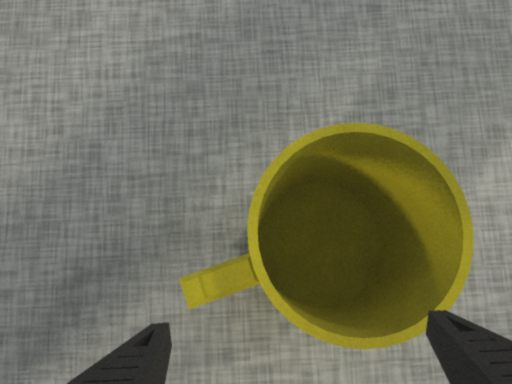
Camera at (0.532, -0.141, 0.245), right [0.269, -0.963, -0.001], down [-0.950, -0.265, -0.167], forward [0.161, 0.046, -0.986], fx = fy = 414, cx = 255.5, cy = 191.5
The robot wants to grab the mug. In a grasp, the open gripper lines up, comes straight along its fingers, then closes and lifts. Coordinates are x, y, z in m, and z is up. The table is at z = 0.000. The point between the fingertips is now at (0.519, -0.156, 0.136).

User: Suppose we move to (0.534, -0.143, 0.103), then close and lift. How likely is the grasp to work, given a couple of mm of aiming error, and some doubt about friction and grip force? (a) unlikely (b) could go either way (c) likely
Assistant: b

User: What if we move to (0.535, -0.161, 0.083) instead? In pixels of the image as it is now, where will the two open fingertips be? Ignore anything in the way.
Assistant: (224, 272) and (393, 264)
